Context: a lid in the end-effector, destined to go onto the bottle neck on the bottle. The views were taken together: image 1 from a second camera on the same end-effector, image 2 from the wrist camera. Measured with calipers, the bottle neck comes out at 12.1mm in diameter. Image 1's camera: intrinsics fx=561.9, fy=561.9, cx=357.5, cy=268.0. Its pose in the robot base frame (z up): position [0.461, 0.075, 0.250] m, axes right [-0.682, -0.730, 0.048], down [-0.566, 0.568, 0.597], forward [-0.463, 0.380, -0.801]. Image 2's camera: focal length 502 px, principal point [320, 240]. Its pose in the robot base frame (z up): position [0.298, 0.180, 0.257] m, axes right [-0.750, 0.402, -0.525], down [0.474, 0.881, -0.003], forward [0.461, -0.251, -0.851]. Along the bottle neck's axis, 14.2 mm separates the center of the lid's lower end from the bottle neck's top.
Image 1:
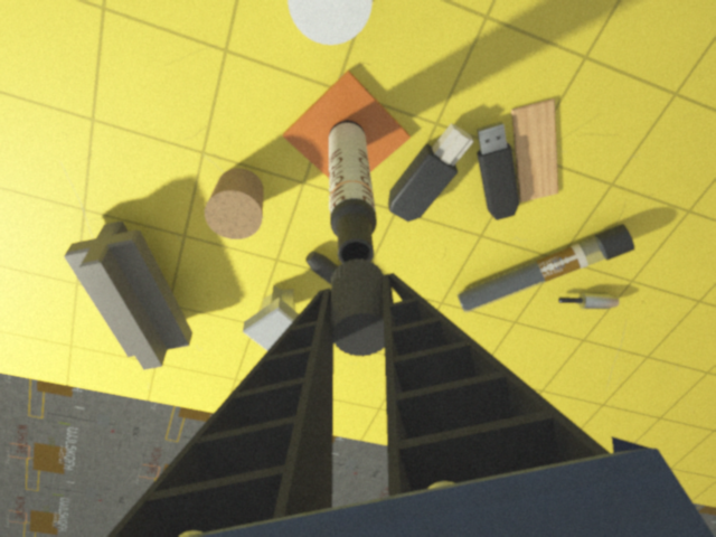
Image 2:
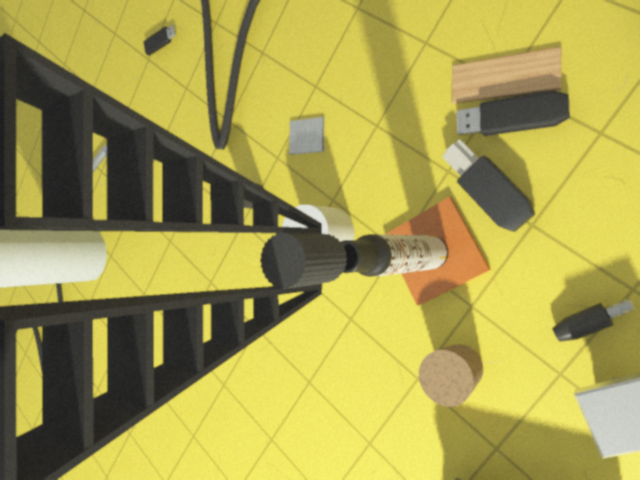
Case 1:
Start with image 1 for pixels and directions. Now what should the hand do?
It's lined up and straight, so push it straight on.
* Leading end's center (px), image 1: [357, 280]
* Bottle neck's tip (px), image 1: [356, 254]
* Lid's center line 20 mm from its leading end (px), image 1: [361, 324]
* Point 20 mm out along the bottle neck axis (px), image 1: [359, 292]
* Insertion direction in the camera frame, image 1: [-0.05, -0.60, 0.80]
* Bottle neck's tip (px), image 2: [345, 256]
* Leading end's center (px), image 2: [325, 258]
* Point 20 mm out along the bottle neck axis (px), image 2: [315, 258]
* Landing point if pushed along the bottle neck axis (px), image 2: [345, 257]
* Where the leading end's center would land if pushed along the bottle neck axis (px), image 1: [355, 254]
